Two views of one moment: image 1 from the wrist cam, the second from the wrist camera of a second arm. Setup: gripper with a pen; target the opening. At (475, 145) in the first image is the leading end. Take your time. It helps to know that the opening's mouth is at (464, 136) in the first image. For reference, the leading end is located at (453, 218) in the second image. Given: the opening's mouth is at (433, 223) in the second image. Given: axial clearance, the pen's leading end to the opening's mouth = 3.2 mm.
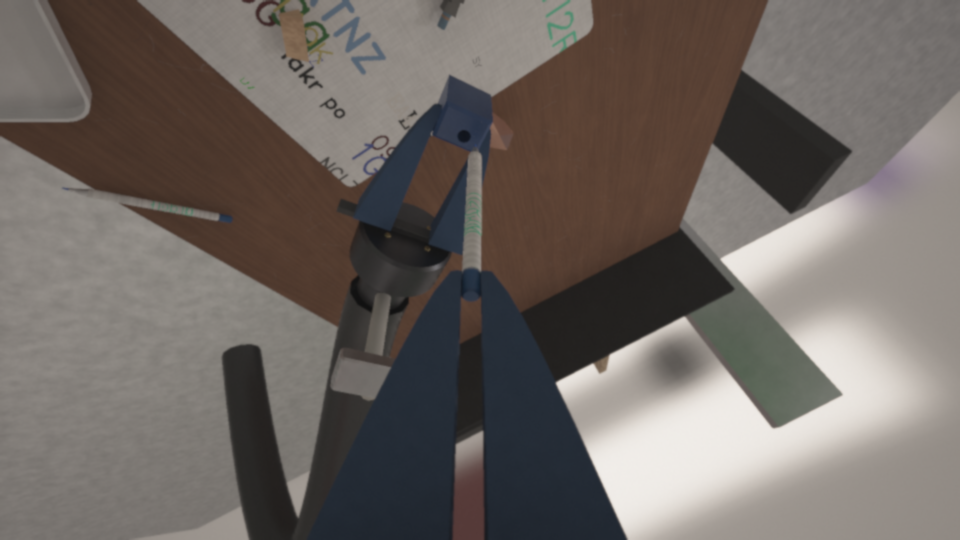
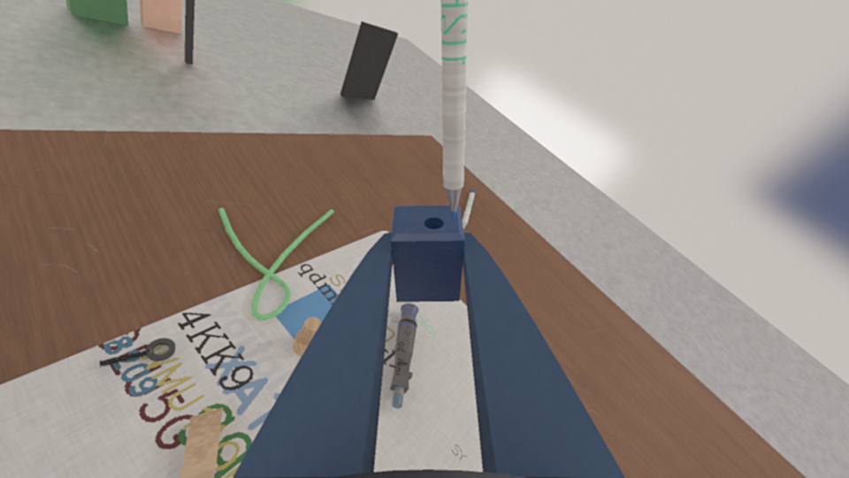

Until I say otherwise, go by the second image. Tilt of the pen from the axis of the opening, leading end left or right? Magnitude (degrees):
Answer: 2° right
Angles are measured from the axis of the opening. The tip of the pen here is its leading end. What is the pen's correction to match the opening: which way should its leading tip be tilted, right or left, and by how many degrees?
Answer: Left, 2 degrees
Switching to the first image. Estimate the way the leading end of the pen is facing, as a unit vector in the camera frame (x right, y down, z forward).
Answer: [0.00, -0.69, 0.72]
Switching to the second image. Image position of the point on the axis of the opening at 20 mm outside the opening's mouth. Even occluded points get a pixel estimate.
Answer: (434, 185)
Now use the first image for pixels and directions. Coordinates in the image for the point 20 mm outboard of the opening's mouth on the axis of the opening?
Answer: (463, 152)
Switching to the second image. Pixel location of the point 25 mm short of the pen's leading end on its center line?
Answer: (453, 167)
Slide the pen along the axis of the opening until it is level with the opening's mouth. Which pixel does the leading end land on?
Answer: (452, 224)
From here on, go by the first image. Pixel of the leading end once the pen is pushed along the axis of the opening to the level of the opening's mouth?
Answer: (475, 142)
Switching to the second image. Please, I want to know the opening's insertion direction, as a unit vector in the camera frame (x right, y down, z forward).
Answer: [0.01, 0.76, 0.65]
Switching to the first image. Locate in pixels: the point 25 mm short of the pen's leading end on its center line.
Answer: (474, 163)
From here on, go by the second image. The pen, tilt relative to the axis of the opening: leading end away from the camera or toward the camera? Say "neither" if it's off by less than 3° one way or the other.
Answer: neither
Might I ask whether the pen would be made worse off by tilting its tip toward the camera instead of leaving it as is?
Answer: Yes
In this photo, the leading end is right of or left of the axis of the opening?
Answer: right
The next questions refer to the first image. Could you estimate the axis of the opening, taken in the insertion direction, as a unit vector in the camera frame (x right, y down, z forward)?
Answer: [-0.01, -0.73, 0.68]
